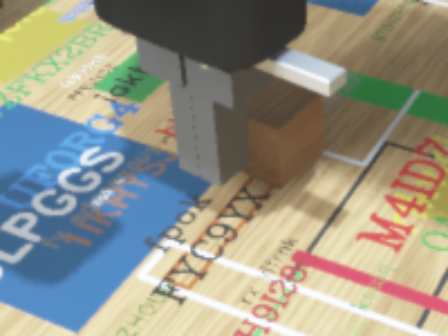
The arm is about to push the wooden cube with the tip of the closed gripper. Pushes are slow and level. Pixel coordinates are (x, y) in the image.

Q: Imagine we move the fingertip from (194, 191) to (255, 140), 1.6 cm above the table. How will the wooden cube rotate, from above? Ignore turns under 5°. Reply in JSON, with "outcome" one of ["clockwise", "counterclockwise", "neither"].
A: {"outcome": "neither"}
